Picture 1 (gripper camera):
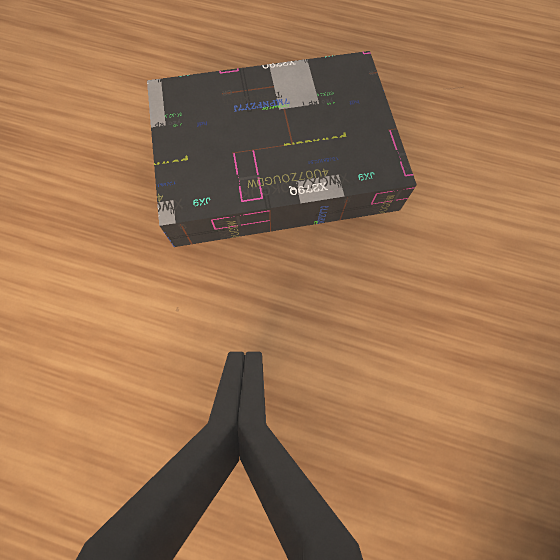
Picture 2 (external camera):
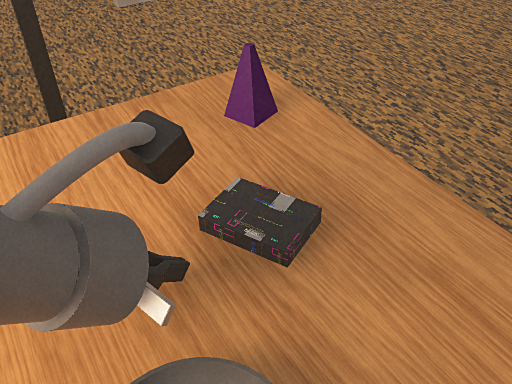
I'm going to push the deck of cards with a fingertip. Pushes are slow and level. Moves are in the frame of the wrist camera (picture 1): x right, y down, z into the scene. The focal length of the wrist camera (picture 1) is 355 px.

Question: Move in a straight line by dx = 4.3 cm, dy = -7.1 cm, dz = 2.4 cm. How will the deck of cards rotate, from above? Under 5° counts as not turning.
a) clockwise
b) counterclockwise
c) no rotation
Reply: b

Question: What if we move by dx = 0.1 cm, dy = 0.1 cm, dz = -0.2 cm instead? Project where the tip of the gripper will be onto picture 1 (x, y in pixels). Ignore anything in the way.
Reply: (249, 377)
